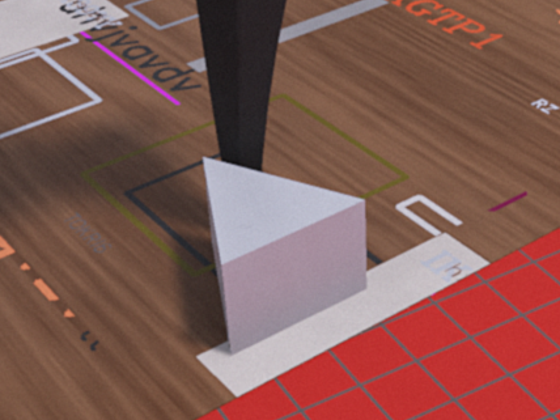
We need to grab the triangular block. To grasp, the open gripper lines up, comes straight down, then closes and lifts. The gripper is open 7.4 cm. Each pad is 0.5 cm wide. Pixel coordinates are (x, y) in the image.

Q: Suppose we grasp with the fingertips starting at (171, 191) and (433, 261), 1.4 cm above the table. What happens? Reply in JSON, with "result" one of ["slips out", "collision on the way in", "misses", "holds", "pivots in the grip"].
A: {"result": "holds"}
